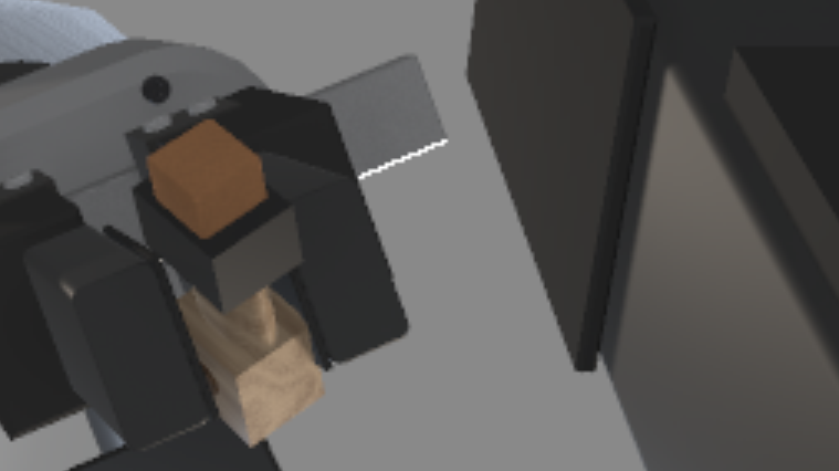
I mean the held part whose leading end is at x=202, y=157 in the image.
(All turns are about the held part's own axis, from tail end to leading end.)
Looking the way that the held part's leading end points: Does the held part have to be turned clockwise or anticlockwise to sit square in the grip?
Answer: Anticlockwise
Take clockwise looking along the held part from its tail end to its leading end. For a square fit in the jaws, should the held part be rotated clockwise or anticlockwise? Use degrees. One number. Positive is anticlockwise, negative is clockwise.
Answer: 14
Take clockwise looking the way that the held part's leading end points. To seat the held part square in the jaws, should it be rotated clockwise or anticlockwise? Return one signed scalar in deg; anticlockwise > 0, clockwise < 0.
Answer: 14
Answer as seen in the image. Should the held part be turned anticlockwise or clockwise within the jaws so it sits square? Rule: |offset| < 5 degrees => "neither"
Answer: Clockwise
